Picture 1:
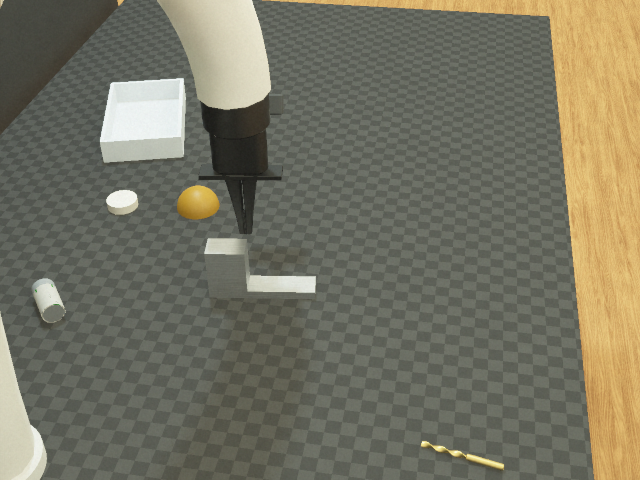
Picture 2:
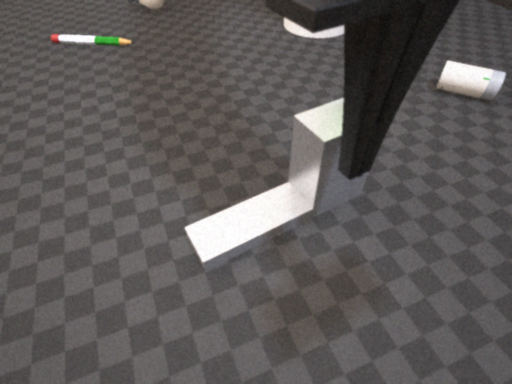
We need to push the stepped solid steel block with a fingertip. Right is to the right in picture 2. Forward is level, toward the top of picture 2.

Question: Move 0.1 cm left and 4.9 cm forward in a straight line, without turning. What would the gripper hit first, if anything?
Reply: The stepped solid steel block
